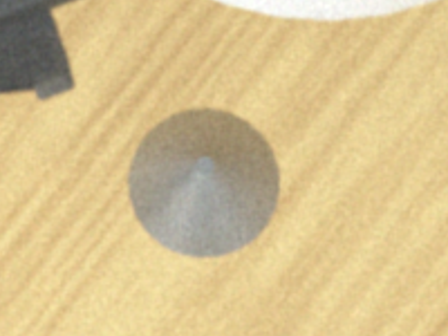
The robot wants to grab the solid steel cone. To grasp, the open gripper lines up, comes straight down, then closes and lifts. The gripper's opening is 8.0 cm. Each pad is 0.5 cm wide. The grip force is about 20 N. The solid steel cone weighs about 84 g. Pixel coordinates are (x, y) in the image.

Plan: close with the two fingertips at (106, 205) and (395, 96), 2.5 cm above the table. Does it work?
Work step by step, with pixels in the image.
Way in: clear.
Between the pads: nothing. They close 0.5 cm short of it.
Answer: No.
